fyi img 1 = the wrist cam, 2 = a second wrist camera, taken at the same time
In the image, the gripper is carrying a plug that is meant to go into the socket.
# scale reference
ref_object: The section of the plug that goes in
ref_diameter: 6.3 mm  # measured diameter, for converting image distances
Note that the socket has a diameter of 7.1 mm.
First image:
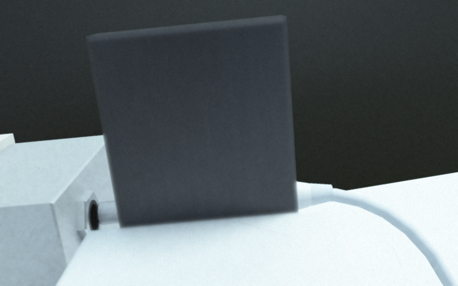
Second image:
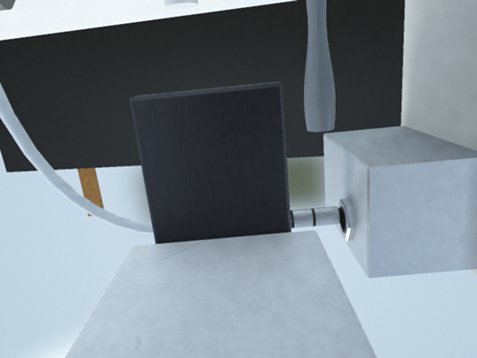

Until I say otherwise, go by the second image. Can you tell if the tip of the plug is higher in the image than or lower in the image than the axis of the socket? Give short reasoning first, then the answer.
Leading end at (339, 214), socket at (342, 219)
Gap along the axis ≈ 0.2 mm
Pushed straight in, it lands at (340, 214)
Its miss has a component of 5.0 px toward the top of the picture
Scale that way ≈ 2.91 px/mm
Offset = 5.0 / 2.91 = 1.7 mm
Answer: Higher

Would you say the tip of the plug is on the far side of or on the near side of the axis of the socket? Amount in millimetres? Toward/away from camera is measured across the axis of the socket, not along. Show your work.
The second image: leading end at (339, 214), socket at (342, 219)
The first image: leading end at (98, 213), socket at (94, 217)
Let g be the gap along the axis, d the offset away from the second image's camera, and s the offset downward in the second image
s ≈ -1.7 mm
In the second image it looks 0.8 mm out along the axis: 0.97 g + 0.24 d = 0.8
In the first image it looks -0.8 mm across the axis (down is positive): -0.75 d - 0.66 s = -0.8
Solving: g = 0.2 mm, d = 2.6 mm
Answer: Far side, 2.6 mm
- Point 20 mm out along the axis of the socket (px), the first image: (168, 210)
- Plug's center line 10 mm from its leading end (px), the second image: (311, 217)
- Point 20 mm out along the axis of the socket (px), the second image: (284, 224)
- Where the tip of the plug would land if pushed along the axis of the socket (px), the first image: (97, 213)

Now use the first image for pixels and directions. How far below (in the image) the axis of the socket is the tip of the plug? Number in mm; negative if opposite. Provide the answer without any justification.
-0.8

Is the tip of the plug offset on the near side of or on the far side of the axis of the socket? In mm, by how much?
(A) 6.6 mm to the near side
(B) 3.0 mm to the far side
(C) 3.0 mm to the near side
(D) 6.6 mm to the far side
B

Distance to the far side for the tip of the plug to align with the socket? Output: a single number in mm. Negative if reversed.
-3.0
